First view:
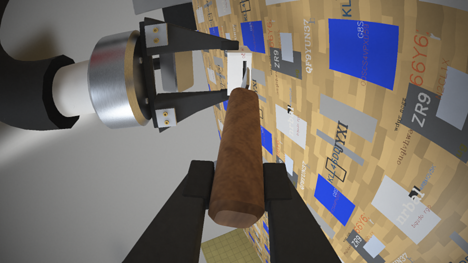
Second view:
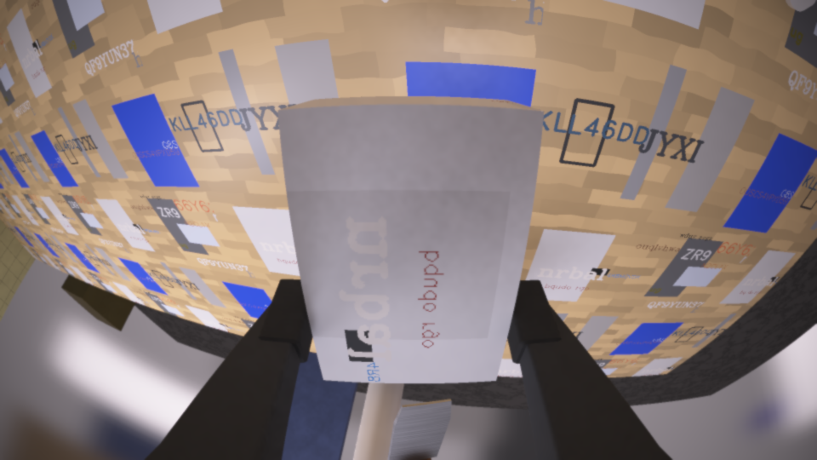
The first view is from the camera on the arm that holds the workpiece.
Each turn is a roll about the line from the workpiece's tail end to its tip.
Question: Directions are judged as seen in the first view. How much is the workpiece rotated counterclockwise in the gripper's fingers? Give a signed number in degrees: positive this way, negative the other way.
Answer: -14
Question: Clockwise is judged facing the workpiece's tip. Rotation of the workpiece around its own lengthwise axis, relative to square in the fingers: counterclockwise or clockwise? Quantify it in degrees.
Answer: 14° counterclockwise
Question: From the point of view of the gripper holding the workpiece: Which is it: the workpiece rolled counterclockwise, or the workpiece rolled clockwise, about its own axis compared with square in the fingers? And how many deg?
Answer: 14° clockwise
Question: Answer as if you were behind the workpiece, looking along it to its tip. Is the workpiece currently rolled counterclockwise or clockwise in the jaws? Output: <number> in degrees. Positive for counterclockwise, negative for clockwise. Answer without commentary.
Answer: -14
